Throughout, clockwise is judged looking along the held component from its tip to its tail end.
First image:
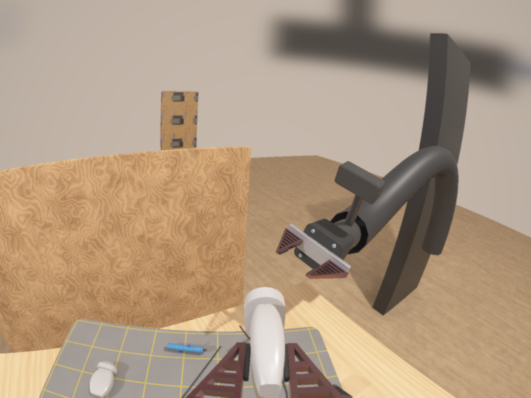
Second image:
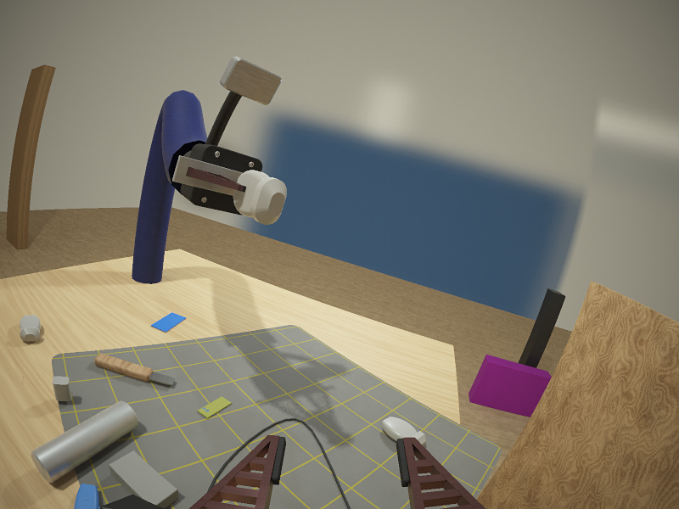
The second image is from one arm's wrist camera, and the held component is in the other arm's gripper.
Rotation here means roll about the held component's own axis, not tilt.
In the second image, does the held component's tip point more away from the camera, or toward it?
toward
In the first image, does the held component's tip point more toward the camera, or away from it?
away
